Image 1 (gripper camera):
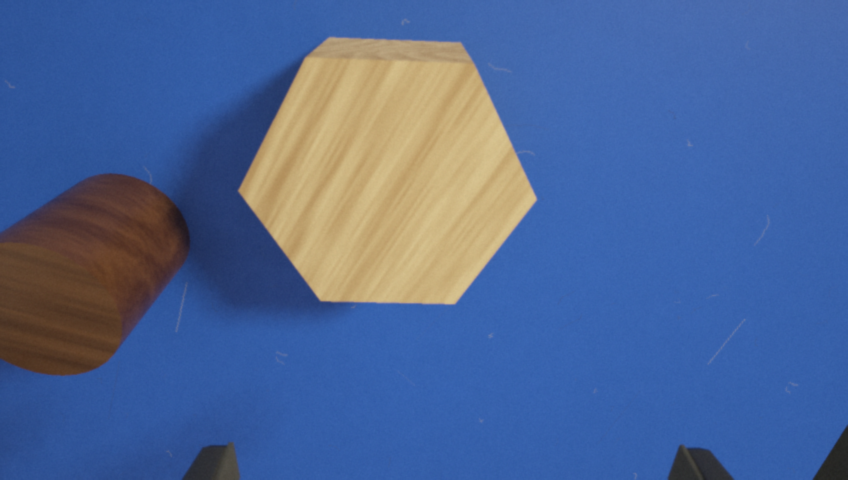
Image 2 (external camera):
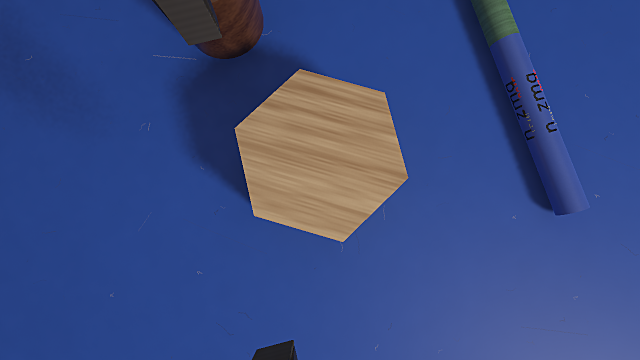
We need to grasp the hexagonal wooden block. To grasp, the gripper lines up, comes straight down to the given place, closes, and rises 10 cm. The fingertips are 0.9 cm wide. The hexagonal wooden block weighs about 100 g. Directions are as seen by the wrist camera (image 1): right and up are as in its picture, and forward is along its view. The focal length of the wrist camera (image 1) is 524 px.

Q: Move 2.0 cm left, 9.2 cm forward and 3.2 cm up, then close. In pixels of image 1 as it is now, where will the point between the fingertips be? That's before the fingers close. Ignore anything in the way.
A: (386, 265)

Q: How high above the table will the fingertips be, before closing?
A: 0.8 cm

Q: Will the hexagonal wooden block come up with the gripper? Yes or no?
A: No

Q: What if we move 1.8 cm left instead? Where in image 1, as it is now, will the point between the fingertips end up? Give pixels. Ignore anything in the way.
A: (364, 460)
